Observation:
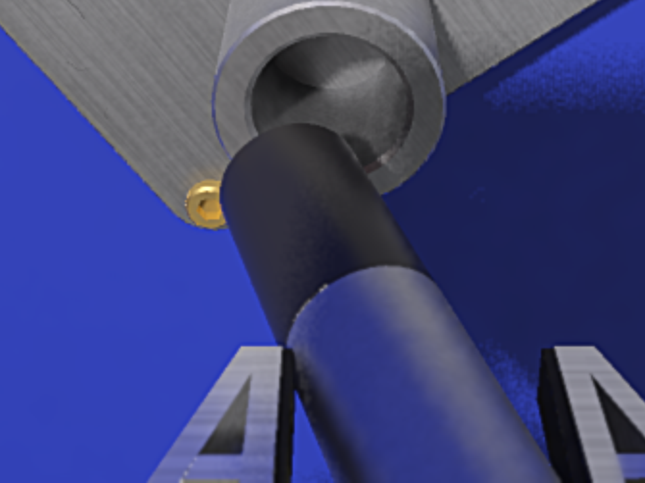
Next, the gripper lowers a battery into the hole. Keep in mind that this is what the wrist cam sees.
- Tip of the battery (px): [288, 183]
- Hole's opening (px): [329, 109]
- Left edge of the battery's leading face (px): [218, 193]
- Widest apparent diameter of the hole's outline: 157 px
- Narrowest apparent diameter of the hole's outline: 138 px
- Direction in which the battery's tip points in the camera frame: [-0.33, -0.42, 0.85]
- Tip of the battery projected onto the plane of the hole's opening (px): [290, 148]

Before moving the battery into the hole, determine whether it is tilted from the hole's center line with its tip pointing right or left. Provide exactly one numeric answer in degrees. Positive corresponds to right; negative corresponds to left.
-18

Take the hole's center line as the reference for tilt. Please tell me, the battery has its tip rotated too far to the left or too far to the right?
Too far to the left.

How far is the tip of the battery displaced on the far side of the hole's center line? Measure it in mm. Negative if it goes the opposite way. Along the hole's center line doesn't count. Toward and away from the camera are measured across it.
5

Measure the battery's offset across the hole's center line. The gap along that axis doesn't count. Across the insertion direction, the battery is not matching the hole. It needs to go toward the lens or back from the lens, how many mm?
Toward the lens, 5 mm.

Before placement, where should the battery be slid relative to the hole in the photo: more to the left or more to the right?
It should be slid more to the right.

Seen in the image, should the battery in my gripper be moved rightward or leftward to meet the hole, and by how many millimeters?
Rightward, 4 mm
